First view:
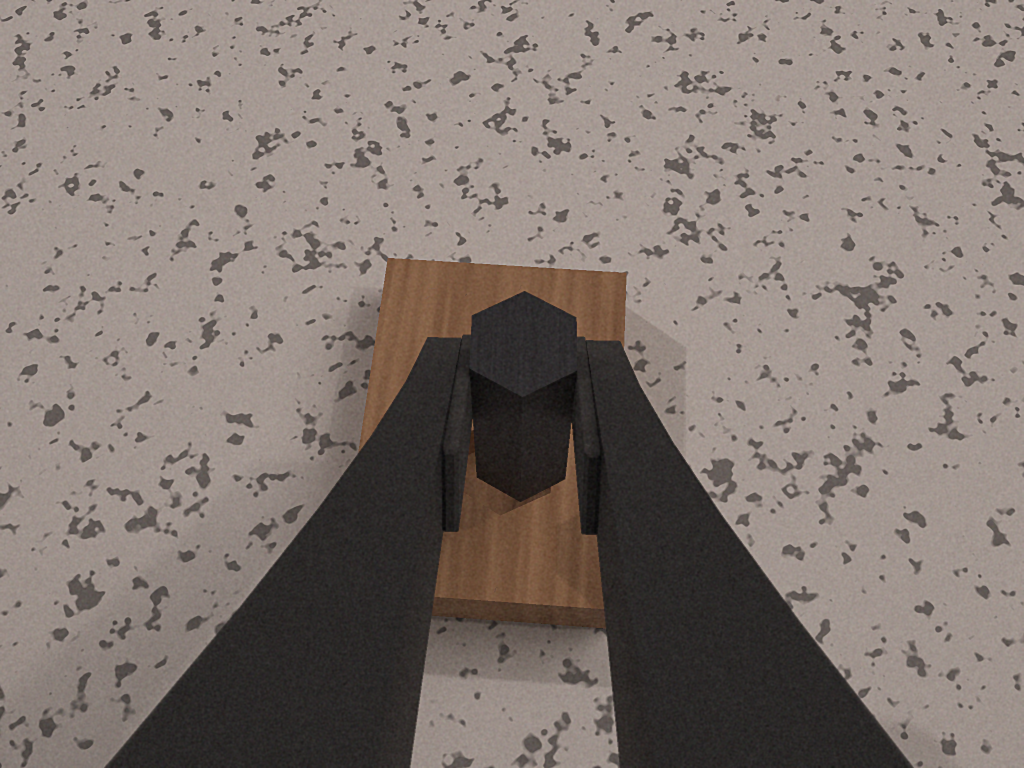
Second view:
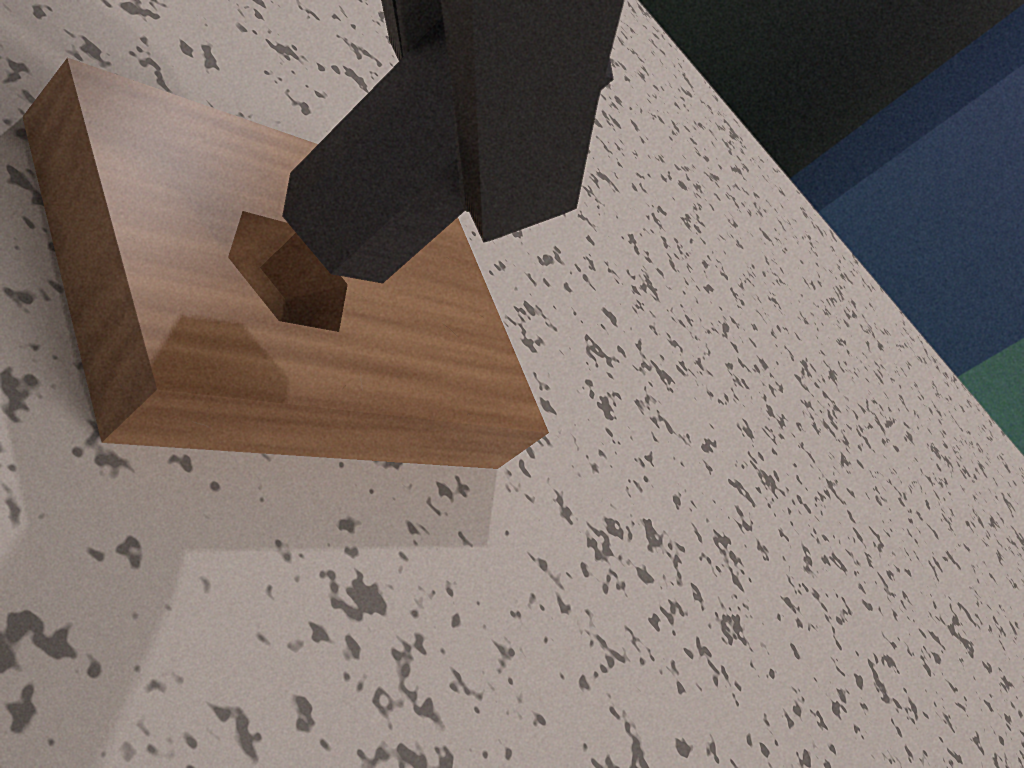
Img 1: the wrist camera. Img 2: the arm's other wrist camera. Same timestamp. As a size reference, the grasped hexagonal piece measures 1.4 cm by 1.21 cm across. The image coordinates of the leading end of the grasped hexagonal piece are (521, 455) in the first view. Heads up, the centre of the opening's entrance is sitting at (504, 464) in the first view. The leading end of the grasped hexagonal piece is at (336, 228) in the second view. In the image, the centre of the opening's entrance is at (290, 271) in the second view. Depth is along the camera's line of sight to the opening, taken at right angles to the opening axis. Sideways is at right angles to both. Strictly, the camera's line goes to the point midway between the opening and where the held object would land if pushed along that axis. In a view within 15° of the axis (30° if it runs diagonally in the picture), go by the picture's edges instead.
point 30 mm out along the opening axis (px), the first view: (503, 365)
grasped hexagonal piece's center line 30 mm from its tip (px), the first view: (523, 346)
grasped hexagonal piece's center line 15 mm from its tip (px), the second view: (437, 132)
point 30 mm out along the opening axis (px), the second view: (484, 87)
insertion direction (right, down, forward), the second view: [-0.69, 0.52, 0.50]
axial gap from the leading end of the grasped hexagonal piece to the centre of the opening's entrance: 10.2 mm
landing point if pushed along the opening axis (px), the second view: (275, 287)
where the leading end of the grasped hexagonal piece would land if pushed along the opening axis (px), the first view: (520, 484)

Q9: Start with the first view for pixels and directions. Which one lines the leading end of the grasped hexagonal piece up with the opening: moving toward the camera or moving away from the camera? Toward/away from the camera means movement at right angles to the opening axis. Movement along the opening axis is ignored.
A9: away

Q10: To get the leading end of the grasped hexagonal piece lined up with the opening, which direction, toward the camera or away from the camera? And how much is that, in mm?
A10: away, 3.2 mm

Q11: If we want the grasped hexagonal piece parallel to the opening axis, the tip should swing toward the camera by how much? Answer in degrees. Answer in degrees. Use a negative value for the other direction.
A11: 0

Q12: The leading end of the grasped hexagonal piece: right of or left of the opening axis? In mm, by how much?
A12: right, 2.4 mm

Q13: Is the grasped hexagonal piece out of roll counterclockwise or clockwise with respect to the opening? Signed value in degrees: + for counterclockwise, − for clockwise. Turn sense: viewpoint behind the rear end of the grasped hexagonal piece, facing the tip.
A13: +3
